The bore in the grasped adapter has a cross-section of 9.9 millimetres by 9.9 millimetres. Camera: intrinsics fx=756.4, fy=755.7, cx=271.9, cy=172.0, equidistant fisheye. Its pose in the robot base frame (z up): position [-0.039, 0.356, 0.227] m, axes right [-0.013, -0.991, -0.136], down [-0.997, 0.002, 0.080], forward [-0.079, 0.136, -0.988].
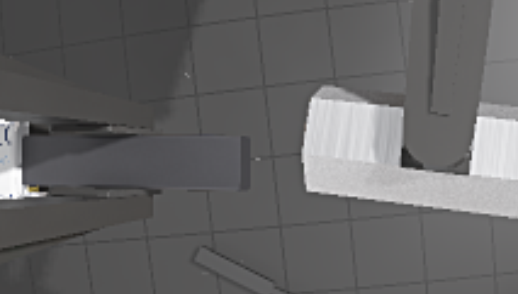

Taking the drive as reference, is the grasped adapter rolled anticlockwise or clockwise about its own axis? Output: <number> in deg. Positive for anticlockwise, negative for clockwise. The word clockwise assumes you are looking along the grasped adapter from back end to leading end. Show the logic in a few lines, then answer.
Across its leading end, its midline runs from (305, 187) to (321, 88)
Matched to the drive, that would run from (307, 188) to (319, 86)
So it's rolled about 11° clockwise
Final answer: -11
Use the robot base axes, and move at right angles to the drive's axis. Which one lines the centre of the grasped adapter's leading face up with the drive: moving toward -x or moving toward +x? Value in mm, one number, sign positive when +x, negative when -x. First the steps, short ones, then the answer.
Move toward the bottom of the picture ≈ 4.8 mm, along [-1.00, 0.02, 0.05]
Move away from the viewer ≈ -1.5 mm, along [-0.05, -0.01, -1.00]
x: 4.8 × -1.0 + -1.5 × -0.05 = -4.7 mm
Final answer: -4.7
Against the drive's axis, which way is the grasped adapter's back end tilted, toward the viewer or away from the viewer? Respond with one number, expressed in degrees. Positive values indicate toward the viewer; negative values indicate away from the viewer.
6
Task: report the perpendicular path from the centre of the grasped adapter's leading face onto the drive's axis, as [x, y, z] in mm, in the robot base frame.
[-4.7, 0.1, 1.8]
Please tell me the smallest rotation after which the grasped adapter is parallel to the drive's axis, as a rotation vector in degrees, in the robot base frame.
[6, 0, 5]
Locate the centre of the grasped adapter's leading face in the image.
(313, 137)
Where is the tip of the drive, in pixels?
(245, 163)
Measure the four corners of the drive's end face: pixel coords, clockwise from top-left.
(240, 135), (250, 137), (250, 189), (240, 191)
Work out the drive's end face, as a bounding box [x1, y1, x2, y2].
[240, 135, 250, 191]
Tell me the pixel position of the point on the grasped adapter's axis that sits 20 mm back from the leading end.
(427, 150)
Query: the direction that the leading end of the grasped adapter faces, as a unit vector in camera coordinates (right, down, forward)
[-0.96, -0.12, 0.25]
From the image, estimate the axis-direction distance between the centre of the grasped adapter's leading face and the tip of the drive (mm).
11.7
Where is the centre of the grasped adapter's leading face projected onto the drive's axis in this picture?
(312, 164)
